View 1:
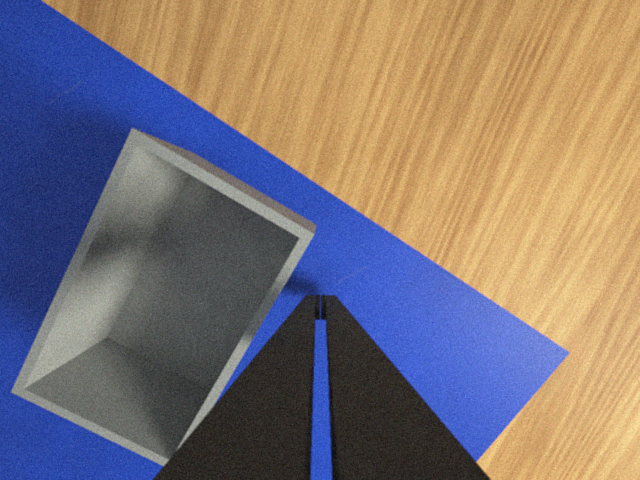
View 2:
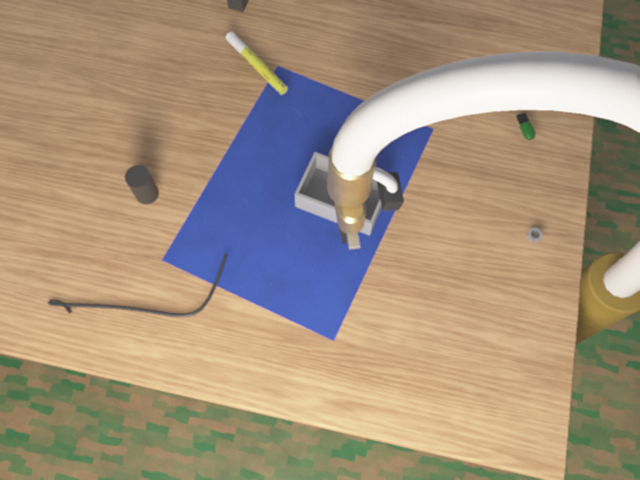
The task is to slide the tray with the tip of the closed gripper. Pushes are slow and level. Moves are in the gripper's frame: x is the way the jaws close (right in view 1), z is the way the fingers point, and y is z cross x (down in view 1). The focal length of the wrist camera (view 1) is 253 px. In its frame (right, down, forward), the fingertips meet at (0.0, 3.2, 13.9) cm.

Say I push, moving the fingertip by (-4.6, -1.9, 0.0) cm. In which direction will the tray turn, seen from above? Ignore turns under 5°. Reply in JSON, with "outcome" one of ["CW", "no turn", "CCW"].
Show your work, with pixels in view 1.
The push goes from (320, 298) to (234, 266).
In view 1, it goes mostly left.
The center of mass is at (190, 292). Projected to the push's height, it's at (201, 285).
The push's line passes above the center of mass.
Pushing left, above the center of mass, turns it counterclockwise.
Answer: {"outcome": "CCW"}

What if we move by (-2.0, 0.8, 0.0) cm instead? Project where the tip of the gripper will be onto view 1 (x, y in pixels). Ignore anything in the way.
(284, 313)

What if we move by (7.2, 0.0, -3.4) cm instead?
(495, 328)

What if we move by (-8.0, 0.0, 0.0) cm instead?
(174, 299)

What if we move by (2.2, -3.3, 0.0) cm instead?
(361, 239)
